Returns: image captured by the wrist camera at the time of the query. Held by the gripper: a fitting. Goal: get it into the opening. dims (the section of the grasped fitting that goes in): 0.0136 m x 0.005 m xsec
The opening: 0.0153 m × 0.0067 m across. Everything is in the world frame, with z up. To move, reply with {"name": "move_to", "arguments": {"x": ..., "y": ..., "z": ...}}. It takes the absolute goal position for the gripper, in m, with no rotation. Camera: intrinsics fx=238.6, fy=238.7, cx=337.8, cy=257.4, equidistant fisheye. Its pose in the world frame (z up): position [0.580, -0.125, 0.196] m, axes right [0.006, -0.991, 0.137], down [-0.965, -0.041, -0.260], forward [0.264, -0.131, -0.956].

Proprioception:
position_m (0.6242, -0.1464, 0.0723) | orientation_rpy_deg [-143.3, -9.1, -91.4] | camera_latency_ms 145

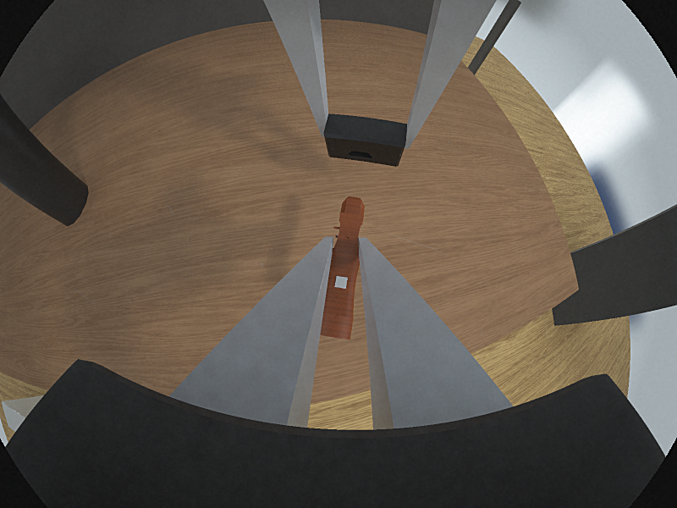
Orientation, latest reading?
[-143.3, -9.1, -91.4]
